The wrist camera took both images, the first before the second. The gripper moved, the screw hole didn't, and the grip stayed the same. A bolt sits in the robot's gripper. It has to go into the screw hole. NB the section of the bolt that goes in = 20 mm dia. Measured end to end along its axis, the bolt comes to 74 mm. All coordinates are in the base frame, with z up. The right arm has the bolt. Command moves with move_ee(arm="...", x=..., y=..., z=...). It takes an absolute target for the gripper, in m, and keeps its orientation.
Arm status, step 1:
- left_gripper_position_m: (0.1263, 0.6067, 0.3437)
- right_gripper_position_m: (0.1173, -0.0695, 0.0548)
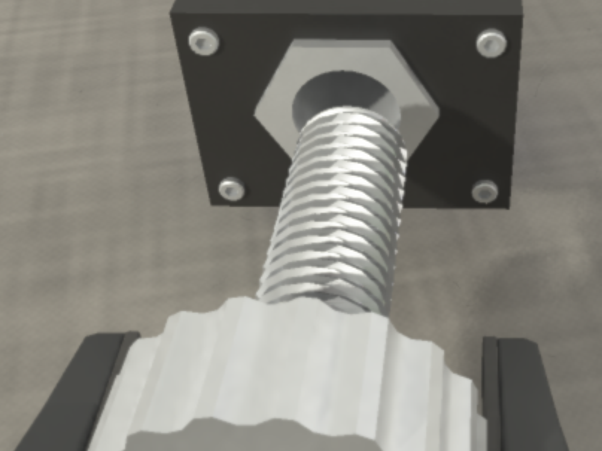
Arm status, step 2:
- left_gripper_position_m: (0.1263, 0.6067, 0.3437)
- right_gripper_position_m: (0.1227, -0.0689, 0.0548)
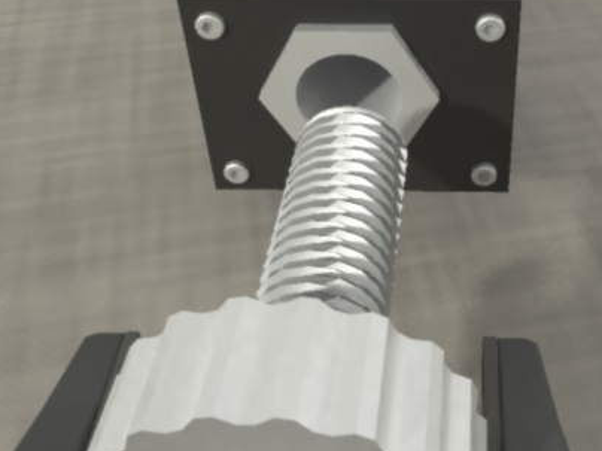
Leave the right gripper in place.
move_ee(arm="right", x=0.1227, y=-0.0689, z=0.0548)
